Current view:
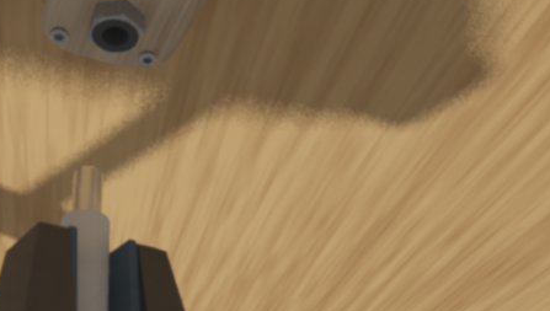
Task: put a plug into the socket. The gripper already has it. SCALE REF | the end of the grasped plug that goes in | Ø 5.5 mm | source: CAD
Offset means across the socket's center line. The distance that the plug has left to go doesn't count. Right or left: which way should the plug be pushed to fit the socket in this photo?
It should be pushed to the right.
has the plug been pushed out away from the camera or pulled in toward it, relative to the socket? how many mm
pulled in toward the camera, 0.9 mm
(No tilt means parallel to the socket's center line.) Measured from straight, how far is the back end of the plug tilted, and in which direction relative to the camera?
3°, toward the camera
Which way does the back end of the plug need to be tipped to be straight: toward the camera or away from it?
The back end needs to be tipped away from the camera.
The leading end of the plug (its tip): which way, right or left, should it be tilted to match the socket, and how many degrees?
Right, 3°
